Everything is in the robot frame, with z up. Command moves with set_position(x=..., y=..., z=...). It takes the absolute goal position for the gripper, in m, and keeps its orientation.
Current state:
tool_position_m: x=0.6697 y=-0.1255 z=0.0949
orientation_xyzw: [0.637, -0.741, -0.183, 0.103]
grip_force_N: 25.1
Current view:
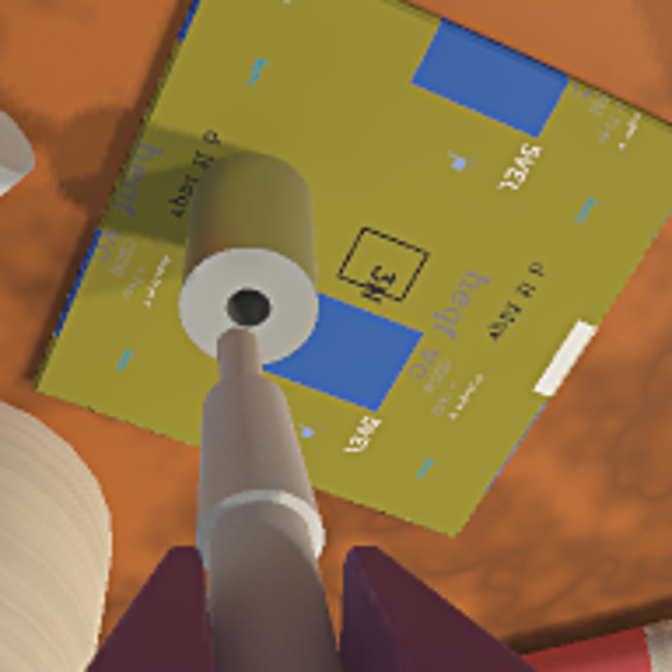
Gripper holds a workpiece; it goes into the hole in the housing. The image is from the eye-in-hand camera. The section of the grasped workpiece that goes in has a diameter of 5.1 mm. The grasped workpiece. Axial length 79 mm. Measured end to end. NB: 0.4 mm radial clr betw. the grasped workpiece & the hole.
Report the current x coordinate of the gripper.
0.6697 m

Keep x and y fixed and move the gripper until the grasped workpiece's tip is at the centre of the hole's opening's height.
set_position(x=0.6697, y=-0.1255, z=0.0829)
